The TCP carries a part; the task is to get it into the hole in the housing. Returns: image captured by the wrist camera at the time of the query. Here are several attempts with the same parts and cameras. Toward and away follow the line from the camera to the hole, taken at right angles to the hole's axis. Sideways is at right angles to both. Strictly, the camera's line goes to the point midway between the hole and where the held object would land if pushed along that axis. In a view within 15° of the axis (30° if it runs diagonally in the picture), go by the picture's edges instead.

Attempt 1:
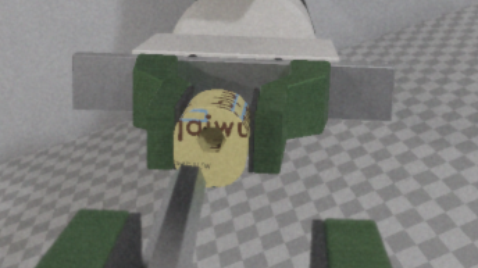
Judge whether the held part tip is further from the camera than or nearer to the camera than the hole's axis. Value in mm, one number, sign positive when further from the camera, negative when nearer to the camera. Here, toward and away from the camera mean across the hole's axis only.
-2
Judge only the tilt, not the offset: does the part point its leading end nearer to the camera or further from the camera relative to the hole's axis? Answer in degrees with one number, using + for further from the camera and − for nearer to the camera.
6
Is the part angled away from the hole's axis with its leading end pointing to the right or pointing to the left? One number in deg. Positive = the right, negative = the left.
-3
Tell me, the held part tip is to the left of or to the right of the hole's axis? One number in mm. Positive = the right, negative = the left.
-2
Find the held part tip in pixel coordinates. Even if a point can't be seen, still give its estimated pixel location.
(188, 179)
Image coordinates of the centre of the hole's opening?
(211, 139)
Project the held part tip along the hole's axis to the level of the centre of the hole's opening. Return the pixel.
(208, 131)

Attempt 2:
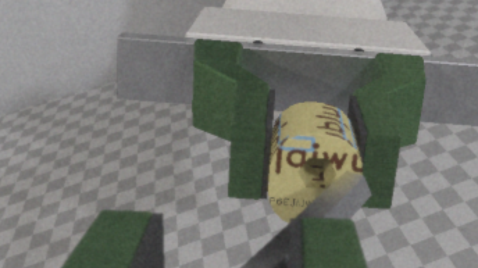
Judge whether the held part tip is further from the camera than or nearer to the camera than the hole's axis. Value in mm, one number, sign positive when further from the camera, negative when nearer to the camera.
2
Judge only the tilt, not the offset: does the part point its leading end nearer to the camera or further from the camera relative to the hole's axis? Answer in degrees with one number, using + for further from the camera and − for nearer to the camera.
14
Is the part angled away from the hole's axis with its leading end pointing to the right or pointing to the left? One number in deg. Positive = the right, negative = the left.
28
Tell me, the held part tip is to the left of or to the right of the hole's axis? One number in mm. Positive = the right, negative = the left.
7
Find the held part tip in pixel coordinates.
(354, 187)
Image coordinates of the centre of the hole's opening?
(317, 173)
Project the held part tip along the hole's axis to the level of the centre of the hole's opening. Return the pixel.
(352, 176)

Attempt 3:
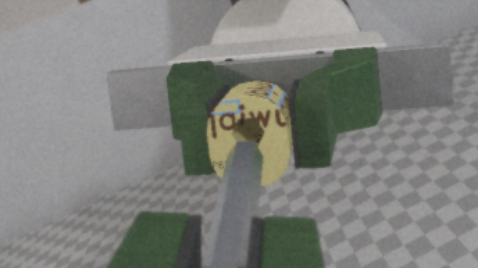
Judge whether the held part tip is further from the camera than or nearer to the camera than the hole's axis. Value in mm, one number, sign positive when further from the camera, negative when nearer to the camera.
-1
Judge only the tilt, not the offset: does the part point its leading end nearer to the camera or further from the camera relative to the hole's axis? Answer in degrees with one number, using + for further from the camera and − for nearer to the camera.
-6
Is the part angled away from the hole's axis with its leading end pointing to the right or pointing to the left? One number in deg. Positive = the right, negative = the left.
-8
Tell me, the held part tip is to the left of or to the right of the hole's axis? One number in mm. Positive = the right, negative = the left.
2
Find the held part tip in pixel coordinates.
(245, 154)
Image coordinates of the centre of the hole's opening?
(248, 132)
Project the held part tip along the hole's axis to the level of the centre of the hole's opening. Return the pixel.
(256, 132)

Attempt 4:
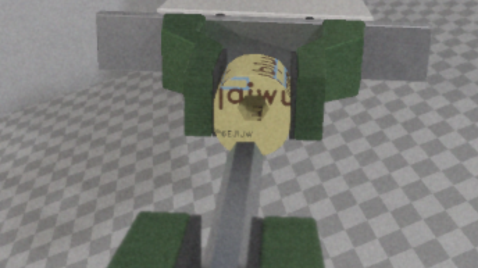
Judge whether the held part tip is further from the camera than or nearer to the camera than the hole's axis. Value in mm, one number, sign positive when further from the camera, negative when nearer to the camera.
0
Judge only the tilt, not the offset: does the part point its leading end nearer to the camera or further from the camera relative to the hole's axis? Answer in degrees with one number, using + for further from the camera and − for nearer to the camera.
0
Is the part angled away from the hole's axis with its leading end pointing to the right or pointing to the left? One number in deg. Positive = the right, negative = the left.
0
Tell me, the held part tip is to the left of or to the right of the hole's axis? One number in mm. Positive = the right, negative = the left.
0
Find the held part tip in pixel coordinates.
(245, 154)
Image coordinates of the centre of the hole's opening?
(253, 108)
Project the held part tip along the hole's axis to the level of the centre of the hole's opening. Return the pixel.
(253, 108)

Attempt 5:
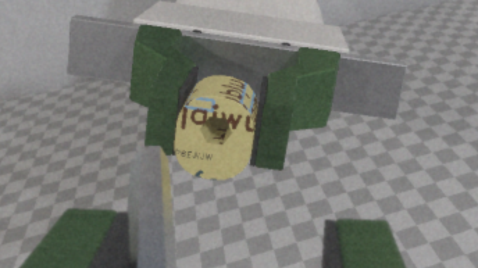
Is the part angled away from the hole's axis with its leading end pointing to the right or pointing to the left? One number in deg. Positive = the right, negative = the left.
-14
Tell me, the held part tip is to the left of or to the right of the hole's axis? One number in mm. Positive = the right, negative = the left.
-12
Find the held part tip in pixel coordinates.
(149, 159)
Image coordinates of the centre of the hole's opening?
(216, 130)
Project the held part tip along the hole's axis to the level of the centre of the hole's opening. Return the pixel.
(172, 118)

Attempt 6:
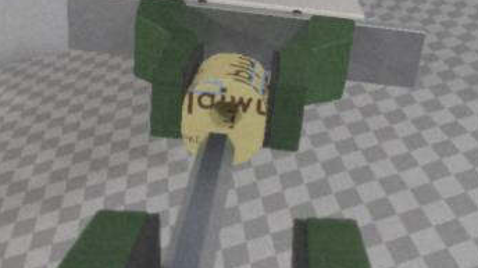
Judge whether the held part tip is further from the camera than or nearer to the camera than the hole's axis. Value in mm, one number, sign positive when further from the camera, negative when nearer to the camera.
0
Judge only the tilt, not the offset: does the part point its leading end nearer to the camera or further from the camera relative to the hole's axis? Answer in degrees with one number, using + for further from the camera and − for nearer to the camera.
0
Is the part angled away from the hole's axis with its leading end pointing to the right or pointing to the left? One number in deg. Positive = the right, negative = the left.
-1
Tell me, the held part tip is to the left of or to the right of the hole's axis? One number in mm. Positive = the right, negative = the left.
0
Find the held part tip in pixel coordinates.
(217, 145)
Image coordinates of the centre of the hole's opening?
(225, 114)
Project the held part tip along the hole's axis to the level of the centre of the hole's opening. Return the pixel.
(225, 115)

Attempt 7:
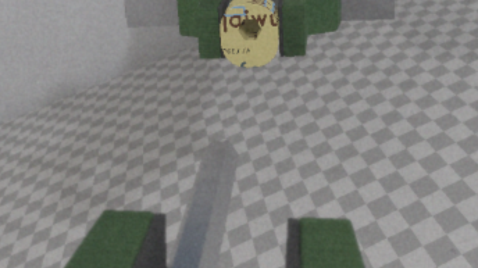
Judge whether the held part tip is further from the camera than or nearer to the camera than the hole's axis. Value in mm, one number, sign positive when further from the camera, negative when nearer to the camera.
8
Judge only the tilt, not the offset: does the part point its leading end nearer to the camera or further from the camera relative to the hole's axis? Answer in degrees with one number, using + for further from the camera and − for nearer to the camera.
0
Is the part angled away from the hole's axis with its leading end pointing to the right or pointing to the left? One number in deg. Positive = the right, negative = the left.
0
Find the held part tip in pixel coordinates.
(221, 153)
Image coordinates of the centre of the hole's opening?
(249, 29)
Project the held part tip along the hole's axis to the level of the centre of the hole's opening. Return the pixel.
(247, 50)

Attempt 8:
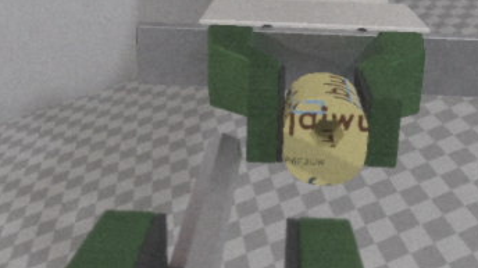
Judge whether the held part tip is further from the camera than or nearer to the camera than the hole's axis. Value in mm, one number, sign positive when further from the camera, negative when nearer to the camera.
-2
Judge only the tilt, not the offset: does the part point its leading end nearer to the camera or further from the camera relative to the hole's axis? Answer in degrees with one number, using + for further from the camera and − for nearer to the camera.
-3
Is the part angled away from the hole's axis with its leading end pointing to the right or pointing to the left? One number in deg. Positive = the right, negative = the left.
1
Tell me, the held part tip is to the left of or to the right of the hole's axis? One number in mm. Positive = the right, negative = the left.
-23
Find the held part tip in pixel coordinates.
(225, 147)
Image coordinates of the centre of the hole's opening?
(327, 133)
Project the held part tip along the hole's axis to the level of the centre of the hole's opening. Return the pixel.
(231, 122)
